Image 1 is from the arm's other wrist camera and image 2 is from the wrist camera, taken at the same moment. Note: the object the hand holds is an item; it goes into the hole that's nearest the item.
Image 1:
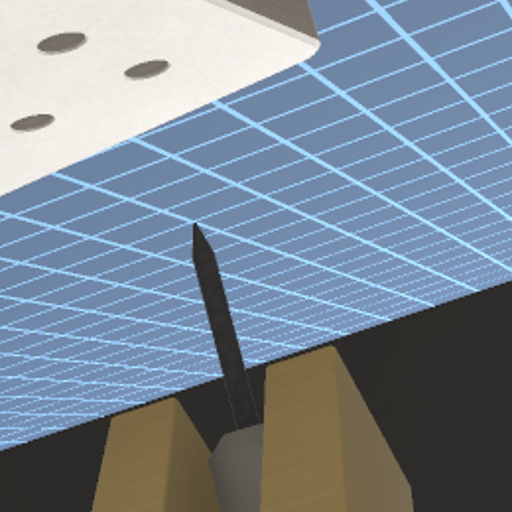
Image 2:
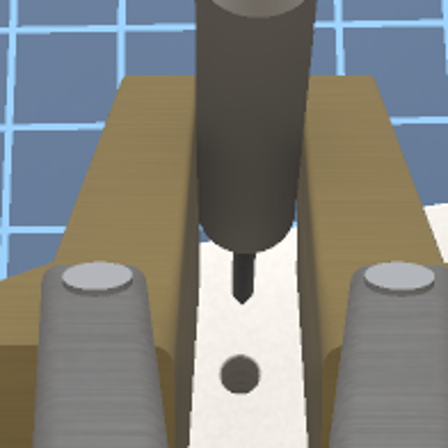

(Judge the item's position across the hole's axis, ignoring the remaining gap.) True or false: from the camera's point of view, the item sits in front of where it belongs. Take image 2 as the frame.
False
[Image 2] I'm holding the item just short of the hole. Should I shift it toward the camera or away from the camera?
I should shift it toward the camera.
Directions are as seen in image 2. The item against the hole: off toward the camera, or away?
away
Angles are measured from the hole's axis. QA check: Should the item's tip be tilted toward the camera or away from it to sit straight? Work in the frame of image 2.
The tip should be tilted 2° away from the camera.
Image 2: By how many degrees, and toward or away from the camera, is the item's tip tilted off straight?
2 degrees, toward the camera.
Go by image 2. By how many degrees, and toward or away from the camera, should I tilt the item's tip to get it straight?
2 degrees, away from the camera.
